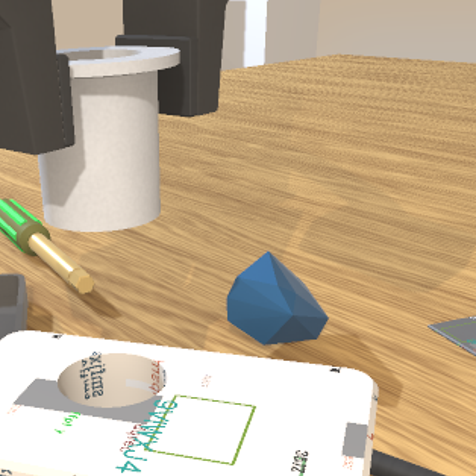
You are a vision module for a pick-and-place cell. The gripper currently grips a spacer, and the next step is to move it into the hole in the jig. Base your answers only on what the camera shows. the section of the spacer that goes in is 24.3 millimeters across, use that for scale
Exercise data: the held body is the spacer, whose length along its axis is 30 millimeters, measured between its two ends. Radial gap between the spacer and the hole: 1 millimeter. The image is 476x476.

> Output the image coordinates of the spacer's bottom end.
(102, 213)
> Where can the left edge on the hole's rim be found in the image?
(57, 381)
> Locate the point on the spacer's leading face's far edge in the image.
(101, 198)
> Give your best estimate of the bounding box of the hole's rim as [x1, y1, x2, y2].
[57, 353, 167, 407]
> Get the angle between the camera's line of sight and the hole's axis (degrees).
61°
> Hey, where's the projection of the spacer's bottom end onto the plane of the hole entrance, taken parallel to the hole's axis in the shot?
(112, 380)
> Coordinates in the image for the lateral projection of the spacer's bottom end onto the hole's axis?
(101, 212)
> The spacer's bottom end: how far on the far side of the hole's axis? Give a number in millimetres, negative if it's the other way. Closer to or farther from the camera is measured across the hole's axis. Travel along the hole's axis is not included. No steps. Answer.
-0.9
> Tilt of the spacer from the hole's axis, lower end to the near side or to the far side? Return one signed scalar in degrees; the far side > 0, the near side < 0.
0
